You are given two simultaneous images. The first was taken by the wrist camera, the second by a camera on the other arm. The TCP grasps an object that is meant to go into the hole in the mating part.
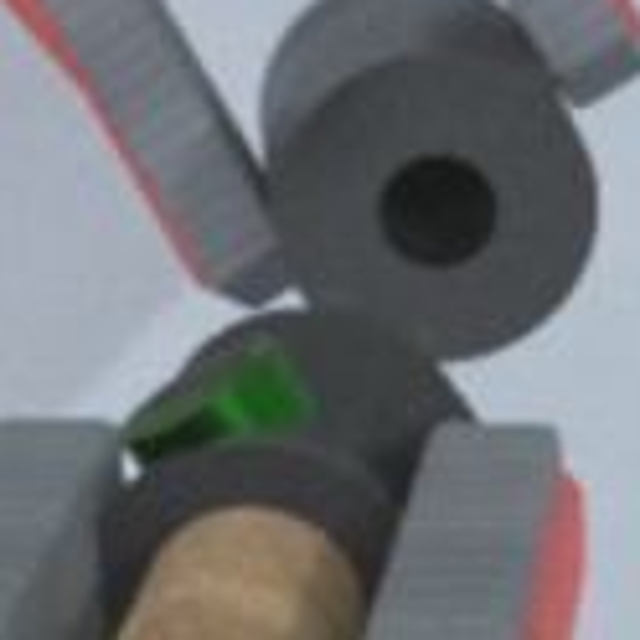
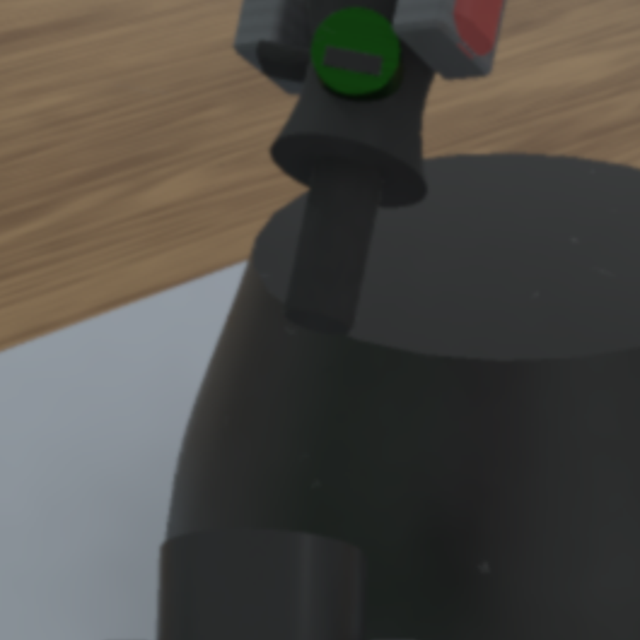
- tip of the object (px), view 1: (364, 343)
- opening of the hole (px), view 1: (438, 211)
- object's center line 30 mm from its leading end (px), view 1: (273, 564)
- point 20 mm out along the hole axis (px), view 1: (470, 313)
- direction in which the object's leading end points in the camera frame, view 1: [0.00, -0.42, 0.91]
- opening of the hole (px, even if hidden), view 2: (264, 555)
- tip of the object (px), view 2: (317, 322)
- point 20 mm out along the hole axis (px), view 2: (269, 375)
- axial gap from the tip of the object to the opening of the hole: 24.5 mm
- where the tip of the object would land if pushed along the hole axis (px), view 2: (312, 547)
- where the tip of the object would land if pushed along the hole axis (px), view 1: (337, 214)

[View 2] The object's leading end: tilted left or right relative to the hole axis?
left

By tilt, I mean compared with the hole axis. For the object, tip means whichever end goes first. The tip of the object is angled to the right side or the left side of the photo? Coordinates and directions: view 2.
It is angled to the left side.

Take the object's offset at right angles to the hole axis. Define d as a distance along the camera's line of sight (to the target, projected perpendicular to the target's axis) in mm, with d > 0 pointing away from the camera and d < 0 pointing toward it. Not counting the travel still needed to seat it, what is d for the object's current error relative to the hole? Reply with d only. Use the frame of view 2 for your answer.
-4.4

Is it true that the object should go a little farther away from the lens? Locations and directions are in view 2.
Yes

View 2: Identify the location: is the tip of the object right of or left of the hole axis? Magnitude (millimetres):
right, 4.9 mm

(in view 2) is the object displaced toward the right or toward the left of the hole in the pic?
toward the right

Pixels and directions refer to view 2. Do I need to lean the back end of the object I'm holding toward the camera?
No.

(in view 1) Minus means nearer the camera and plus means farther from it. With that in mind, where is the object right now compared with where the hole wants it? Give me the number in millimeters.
-1.5 mm
